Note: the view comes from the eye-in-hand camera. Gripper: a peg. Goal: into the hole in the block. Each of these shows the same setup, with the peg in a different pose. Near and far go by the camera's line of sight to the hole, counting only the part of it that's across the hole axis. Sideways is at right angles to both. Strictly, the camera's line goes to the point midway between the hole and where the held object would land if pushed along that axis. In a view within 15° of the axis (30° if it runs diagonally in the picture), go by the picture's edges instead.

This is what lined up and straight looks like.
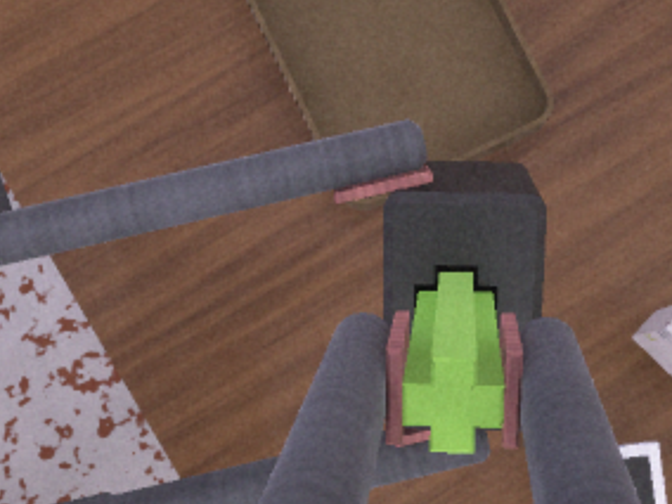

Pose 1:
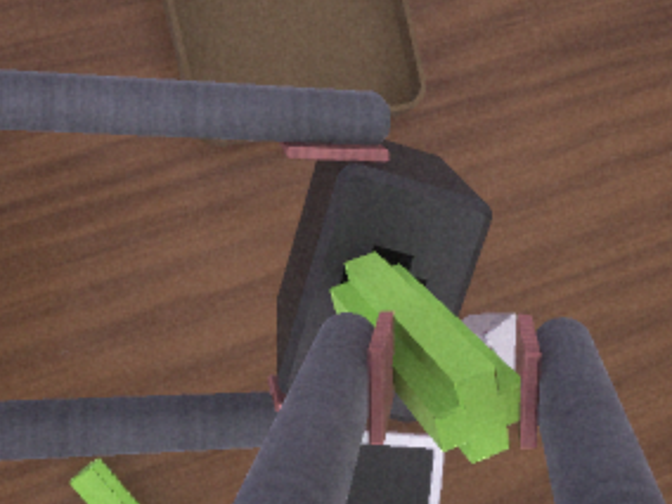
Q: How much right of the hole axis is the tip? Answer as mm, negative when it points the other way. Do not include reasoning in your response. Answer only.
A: -2.6
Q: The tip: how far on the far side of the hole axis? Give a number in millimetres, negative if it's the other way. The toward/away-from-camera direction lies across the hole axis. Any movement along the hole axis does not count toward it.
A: -1.8
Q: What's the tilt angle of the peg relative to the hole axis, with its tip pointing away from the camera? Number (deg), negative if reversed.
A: -8
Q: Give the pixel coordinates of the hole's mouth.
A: x=381, y=289

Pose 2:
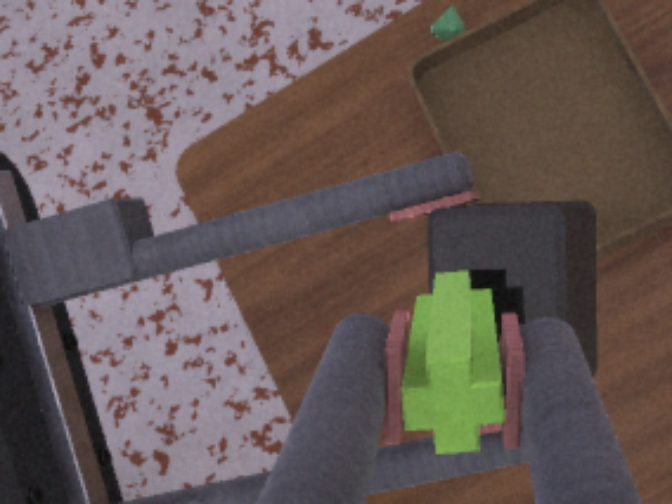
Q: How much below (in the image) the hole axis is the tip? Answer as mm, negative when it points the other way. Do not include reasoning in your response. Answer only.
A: -2.7
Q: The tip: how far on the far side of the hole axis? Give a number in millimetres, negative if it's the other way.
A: -1.4
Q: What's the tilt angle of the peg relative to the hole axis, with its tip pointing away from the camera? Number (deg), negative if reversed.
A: 10
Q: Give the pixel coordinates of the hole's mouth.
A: x=488, y=305

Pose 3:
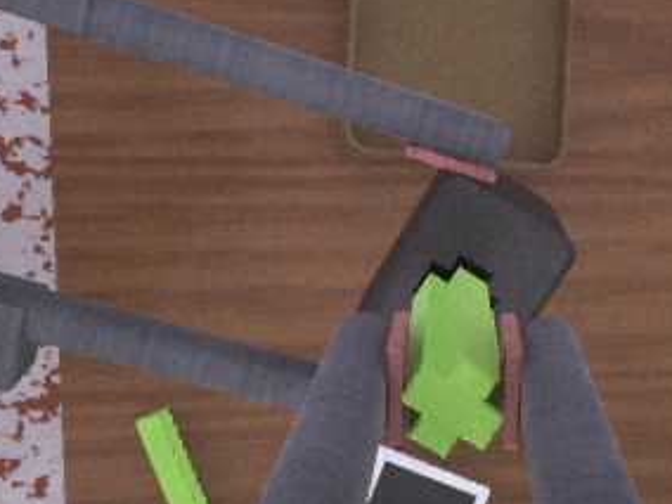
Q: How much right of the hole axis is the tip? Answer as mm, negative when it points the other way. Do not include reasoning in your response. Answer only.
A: -0.5
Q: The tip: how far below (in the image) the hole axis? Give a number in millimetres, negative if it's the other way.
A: -1.6
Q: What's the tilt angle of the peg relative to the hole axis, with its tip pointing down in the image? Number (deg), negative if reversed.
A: -1
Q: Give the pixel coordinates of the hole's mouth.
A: x=455, y=296

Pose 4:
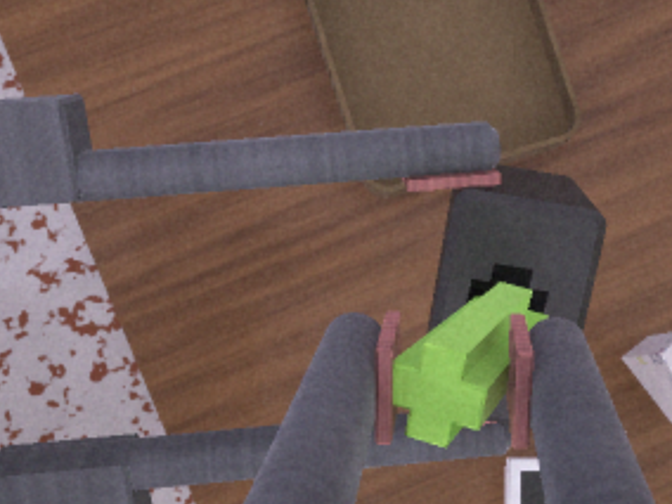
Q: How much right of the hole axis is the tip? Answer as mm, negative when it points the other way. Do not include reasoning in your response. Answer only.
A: -0.1
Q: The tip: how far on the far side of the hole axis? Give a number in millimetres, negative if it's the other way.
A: 0.1
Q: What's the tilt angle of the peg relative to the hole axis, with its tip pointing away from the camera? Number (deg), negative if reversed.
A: 7
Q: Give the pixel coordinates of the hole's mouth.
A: x=506, y=304

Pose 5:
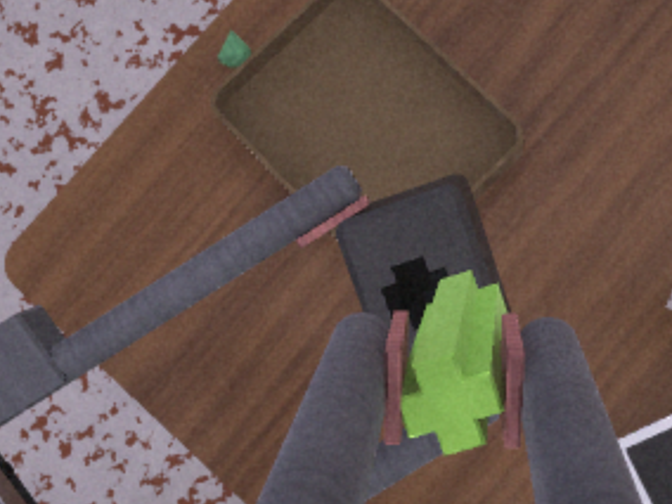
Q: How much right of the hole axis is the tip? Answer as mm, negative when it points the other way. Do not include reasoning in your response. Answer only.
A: 12.4
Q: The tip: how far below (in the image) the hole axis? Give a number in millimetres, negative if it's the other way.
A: -3.9
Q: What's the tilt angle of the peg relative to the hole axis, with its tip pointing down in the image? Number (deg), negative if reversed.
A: -4
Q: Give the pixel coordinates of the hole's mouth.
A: x=418, y=293
